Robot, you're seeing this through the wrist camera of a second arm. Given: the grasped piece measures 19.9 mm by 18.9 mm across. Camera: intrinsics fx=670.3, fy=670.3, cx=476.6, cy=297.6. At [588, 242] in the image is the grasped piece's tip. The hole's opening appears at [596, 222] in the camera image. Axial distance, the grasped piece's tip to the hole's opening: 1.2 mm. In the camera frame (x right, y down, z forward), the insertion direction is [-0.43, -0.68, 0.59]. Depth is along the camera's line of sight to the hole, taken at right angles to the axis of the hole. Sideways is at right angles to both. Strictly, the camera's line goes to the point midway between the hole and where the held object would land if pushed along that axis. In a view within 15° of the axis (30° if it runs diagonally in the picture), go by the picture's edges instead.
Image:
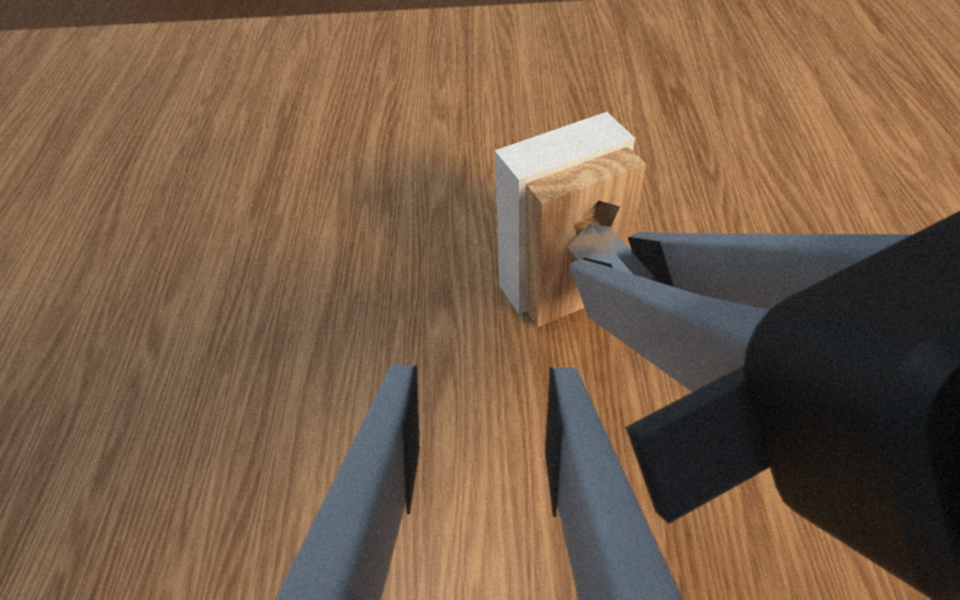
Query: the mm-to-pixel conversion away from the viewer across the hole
1.5

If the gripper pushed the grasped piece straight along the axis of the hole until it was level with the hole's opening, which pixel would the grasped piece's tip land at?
[587, 240]

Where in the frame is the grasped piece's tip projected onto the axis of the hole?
[598, 223]

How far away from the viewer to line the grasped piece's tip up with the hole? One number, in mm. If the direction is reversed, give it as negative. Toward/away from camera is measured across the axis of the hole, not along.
-5.5

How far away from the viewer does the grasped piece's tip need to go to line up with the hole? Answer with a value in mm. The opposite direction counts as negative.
-5.5

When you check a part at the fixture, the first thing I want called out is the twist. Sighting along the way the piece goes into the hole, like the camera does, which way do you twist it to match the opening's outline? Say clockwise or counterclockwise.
clockwise

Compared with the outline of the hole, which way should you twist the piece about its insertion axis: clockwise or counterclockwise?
Twist it clockwise.
